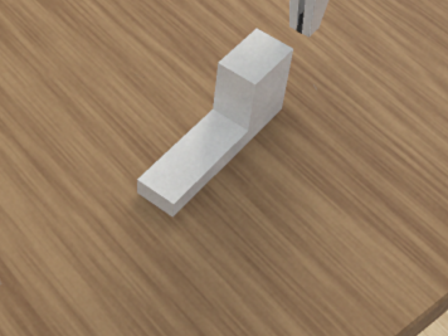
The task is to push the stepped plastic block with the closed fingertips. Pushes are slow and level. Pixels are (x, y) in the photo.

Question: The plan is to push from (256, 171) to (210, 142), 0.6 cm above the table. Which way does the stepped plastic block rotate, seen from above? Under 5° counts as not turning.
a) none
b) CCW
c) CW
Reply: c

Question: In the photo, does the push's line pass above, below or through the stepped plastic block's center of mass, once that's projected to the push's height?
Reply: Below it

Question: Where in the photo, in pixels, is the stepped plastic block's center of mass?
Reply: (233, 109)

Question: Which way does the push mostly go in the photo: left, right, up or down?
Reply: left
